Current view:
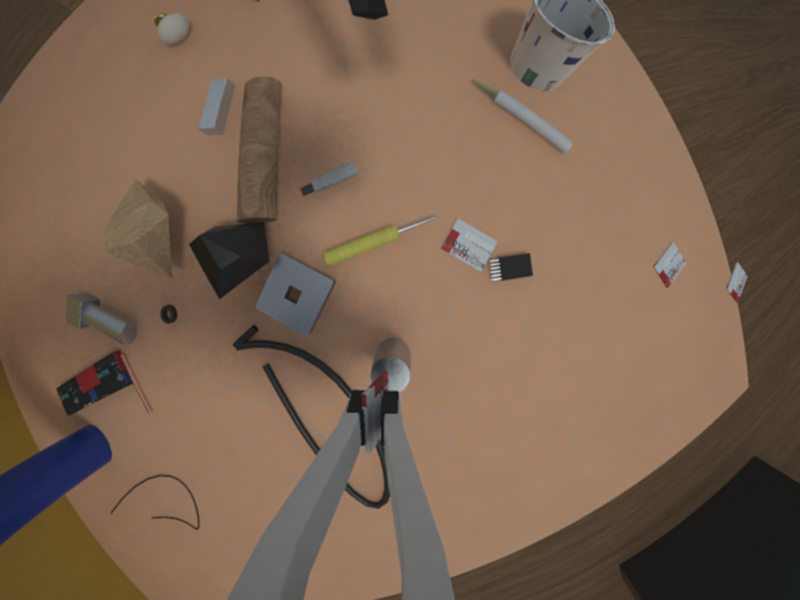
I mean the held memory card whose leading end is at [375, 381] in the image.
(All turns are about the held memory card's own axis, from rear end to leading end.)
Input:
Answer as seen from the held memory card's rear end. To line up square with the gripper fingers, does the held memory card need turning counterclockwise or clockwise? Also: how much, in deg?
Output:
Clockwise, 19°

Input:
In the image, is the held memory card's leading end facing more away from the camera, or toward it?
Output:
Toward
